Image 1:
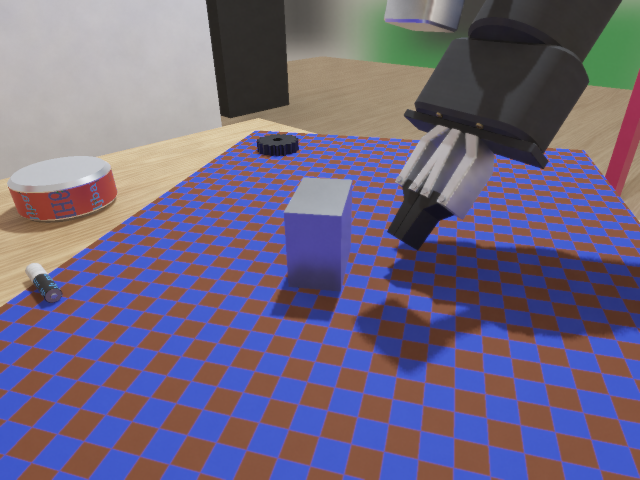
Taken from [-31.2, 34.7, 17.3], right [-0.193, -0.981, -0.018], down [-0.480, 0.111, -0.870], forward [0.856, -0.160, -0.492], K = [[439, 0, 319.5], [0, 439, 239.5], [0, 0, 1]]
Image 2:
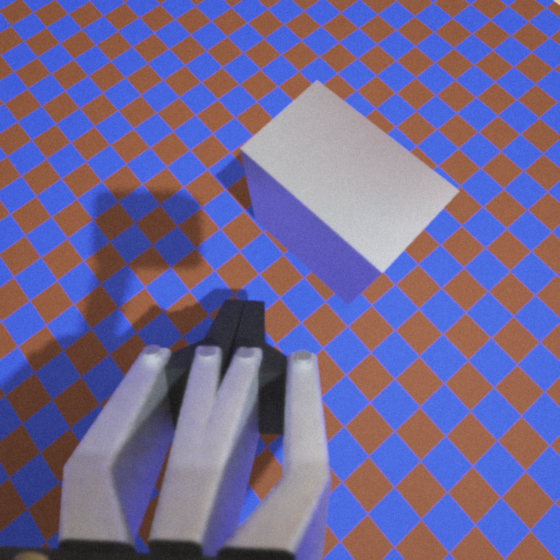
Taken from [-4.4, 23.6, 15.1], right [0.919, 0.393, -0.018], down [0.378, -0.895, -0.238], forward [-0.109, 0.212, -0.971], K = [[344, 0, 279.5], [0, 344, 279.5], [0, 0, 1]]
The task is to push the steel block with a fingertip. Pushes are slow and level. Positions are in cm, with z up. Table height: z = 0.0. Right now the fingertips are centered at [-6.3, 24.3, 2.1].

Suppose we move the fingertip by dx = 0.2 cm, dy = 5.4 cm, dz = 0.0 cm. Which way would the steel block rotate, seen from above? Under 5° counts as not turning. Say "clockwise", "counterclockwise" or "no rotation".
clockwise

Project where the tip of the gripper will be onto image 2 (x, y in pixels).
[305, 206]

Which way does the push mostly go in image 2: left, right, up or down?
up

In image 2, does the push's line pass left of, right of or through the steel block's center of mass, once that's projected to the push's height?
Left of it
